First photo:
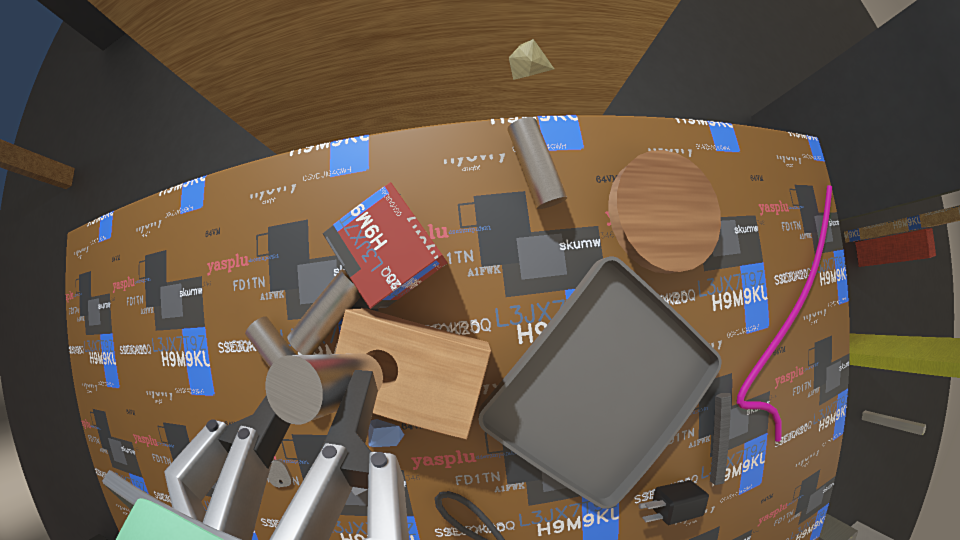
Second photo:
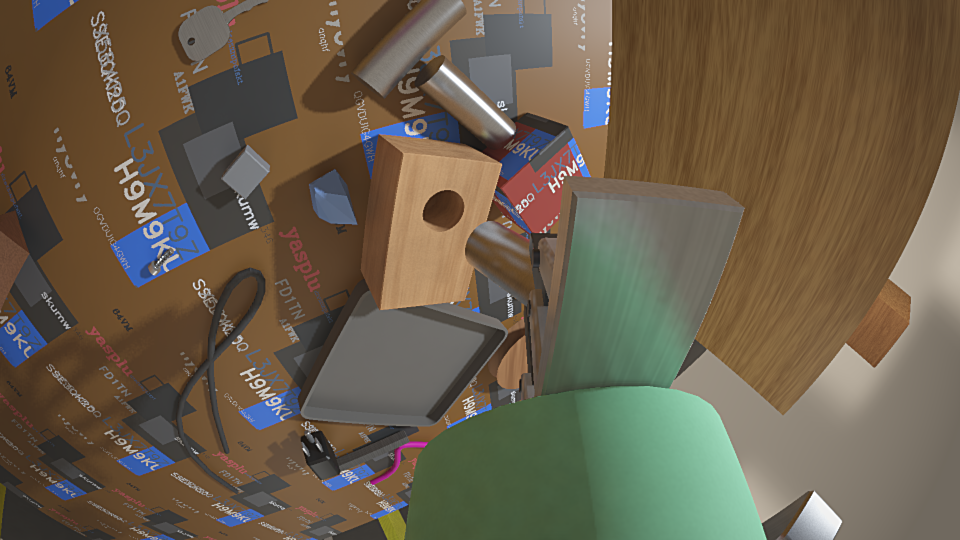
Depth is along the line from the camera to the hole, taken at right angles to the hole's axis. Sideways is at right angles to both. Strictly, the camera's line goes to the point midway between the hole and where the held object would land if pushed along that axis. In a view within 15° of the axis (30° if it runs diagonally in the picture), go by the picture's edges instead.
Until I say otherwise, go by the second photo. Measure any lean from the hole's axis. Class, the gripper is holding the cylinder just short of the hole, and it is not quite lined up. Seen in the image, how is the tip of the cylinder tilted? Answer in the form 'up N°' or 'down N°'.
down 7°
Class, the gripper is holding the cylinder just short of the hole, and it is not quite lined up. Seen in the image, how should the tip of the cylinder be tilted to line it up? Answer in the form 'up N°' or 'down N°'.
up 7°
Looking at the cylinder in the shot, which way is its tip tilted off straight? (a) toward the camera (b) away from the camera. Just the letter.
a
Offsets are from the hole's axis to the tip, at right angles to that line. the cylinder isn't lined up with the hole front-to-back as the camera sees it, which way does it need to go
forward, toward the camera
